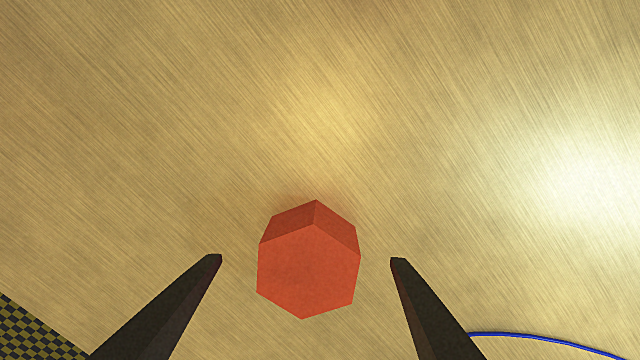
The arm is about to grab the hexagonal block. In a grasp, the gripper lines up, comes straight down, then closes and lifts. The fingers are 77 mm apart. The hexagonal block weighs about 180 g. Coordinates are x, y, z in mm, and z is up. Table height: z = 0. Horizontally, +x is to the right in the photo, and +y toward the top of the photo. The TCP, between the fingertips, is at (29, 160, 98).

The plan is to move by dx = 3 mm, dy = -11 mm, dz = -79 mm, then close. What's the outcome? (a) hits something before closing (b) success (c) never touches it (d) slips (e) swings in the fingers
d
